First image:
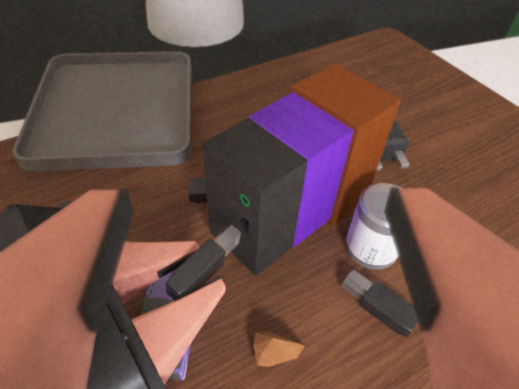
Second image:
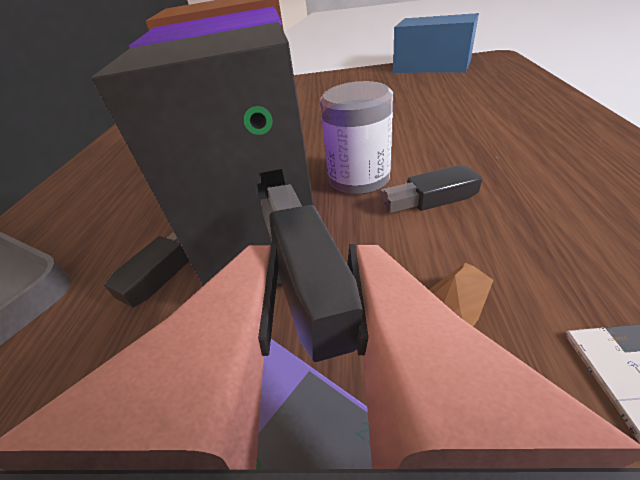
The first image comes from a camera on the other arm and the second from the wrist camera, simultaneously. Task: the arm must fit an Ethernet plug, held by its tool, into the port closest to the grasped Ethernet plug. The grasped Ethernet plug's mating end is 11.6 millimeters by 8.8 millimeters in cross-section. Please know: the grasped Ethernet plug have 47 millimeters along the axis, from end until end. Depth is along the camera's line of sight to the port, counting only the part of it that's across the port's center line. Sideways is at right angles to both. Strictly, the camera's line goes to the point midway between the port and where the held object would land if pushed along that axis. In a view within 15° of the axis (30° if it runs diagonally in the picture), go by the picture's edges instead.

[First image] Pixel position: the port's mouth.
(244,224)
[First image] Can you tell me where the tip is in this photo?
(235,234)
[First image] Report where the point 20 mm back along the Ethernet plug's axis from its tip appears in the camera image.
(210,257)
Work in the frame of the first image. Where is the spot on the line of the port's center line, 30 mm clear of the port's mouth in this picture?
(201,254)
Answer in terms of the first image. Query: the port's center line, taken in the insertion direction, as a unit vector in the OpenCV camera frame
[0.73, -0.49, 0.47]
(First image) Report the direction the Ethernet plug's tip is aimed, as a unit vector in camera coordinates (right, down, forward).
[0.62, -0.57, 0.54]
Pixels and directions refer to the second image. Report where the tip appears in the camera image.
(280,203)
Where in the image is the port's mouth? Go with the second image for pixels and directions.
(274,188)
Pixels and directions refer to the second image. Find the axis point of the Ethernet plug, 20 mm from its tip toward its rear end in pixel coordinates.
(298,246)
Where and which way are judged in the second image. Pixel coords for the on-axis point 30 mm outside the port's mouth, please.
(281,254)
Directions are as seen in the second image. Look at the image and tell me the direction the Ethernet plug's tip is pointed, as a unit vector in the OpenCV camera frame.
[-0.29, -0.62, 0.73]
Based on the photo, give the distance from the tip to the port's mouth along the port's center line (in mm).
7
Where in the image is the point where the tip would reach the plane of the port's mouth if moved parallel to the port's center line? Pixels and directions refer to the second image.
(278,189)
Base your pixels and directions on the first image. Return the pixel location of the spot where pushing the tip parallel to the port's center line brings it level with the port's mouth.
(245,226)
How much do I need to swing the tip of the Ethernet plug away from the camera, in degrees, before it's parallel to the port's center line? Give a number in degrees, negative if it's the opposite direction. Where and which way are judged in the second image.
-0.9
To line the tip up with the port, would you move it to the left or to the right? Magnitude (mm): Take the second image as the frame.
1 mm left
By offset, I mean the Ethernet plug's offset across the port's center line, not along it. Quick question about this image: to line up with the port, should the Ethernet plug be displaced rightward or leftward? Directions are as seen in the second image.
It should be displaced leftward.
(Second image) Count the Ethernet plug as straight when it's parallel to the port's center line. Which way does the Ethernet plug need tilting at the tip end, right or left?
Right
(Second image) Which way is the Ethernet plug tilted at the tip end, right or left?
Left
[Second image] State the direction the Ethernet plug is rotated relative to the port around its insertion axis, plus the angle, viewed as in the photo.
clockwise, 7.0°
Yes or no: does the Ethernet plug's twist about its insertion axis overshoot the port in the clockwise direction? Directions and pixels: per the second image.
Yes
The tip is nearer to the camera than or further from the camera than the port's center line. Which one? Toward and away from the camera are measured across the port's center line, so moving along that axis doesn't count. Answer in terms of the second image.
further
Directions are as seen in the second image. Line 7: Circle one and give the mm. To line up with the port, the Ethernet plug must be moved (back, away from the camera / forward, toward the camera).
Forward, toward the camera, 1 mm
